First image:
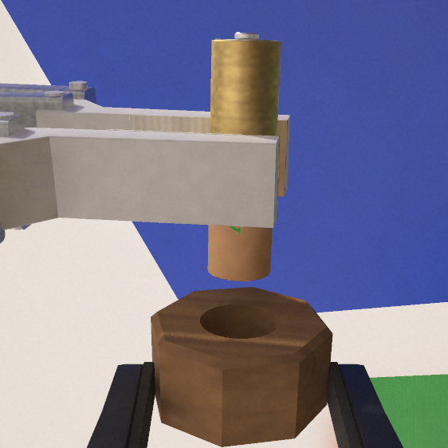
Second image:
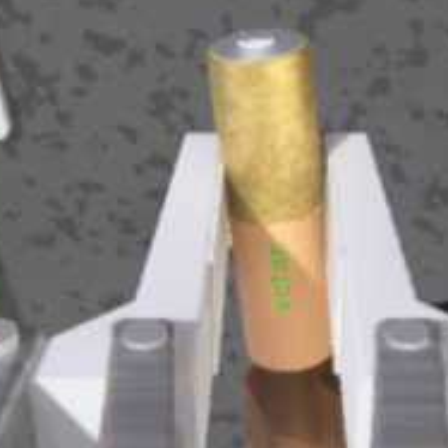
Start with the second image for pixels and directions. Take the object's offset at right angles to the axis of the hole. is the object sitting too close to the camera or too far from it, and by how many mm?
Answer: too close to the camera, 2.7 mm

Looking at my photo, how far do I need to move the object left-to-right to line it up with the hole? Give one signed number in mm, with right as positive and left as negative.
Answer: +12.1 mm

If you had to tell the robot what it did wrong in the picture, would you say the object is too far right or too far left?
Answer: I'd say it's too far left.

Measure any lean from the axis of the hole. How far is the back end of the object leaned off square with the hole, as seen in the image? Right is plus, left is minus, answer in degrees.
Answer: -3°

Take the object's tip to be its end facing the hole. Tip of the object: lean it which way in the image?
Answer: Left
